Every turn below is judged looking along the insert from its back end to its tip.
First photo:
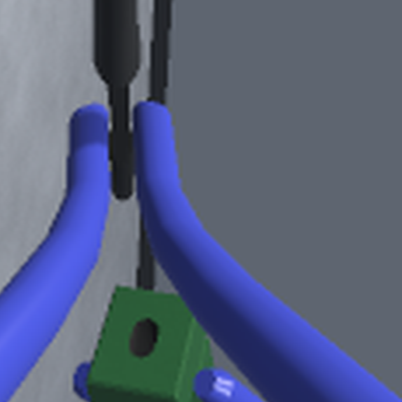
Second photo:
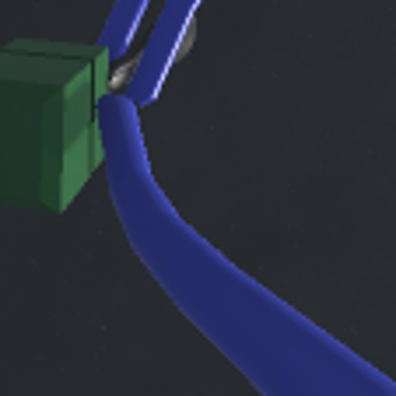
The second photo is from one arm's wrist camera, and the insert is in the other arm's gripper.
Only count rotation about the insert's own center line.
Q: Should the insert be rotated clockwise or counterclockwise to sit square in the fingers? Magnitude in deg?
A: 0°
